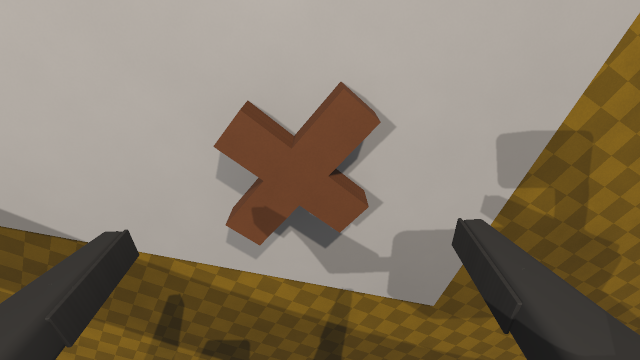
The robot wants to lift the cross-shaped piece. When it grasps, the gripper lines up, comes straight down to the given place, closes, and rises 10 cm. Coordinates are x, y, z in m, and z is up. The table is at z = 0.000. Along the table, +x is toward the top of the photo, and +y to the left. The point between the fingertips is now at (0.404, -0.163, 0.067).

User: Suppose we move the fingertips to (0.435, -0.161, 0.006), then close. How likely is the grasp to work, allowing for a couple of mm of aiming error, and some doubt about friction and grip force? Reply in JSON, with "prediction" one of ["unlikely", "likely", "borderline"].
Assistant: {"prediction": "unlikely"}

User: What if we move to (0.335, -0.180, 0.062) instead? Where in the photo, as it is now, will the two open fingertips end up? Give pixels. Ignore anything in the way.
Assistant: (222, 348) and (452, 341)

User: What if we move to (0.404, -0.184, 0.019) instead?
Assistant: (233, 174) and (456, 166)

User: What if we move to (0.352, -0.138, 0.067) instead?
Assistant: (110, 338) and (365, 330)
